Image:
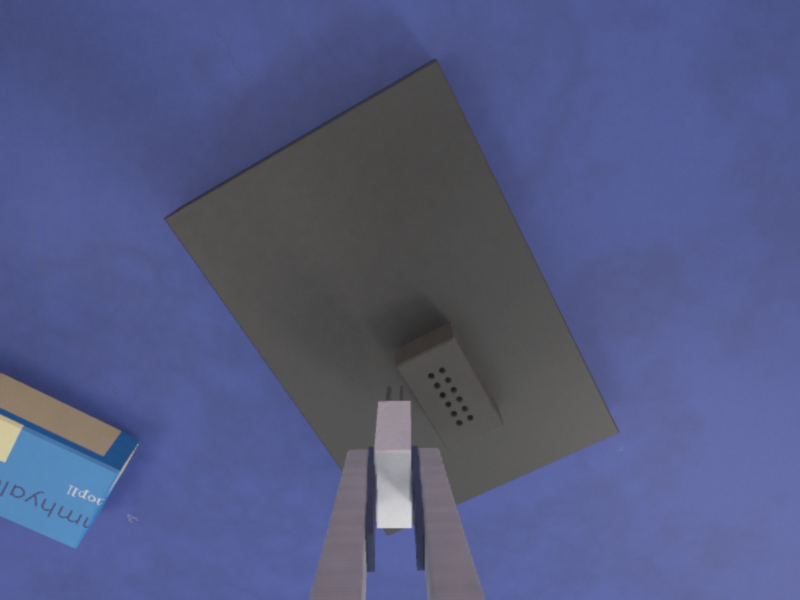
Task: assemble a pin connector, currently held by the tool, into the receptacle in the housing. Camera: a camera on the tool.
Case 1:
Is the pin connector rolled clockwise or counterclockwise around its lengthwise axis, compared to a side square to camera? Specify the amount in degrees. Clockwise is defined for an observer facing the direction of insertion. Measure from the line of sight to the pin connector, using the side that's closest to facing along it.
counterclockwise, 2 deg
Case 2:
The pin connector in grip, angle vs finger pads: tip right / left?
right
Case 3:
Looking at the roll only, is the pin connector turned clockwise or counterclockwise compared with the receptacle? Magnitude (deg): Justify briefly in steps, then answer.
Across its tip, its midline runs from (387,415) to (404,415)
Matched to the receptacle, that would run from (388,418) to (403,411)
So it's rolled about 28° clockwise
=> clockwise, 28 deg
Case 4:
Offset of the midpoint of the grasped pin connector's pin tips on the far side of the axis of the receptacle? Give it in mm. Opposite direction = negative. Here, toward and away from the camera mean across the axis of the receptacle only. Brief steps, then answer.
Tip at (395,415), receptacle at (450,397)
Gap along the axis ≈ 1.2 mm
Pushed straight in, it lands at (395,412)
Its miss has a component of 9.7 px to the far side
Scale that way ≈ 4.21 px/mm
Offset = 9.7 / 4.21 = 2.3 mm
=> 2.3
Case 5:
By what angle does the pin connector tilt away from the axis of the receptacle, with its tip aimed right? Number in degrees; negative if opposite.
1
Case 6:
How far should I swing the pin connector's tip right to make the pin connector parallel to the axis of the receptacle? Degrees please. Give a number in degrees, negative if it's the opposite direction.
-1
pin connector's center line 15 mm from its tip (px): (394,459)
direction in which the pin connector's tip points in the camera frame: [0.01, -0.37, 0.93]
